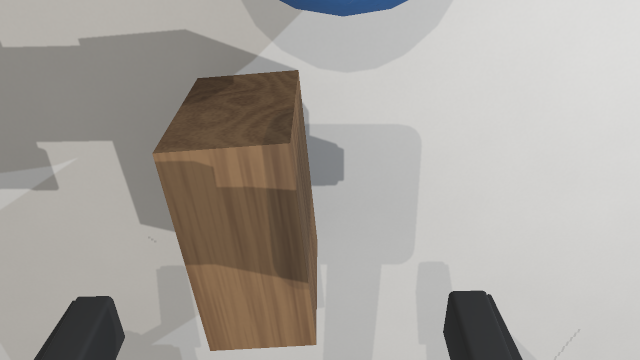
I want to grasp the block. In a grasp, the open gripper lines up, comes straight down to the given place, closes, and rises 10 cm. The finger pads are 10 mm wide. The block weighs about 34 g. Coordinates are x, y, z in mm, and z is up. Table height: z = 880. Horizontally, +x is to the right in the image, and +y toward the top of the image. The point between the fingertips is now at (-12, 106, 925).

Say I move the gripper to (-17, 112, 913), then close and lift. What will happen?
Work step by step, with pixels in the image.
Open fingertips: (108, 256) and (413, 251)
Their height above the table: 33 mm
Way in: clear.
The fingers overlap it by 7 mm from their tips.
Width at the pads: 26 mm
Once gripped, the pads press on it head-on.
Weight: about 34 g
Center of mass: (255, 207), 4 mm horizontally from the middle of where it's gripped
The pads can hold that.
Answer: It's held firmly, and lifts cleanly.
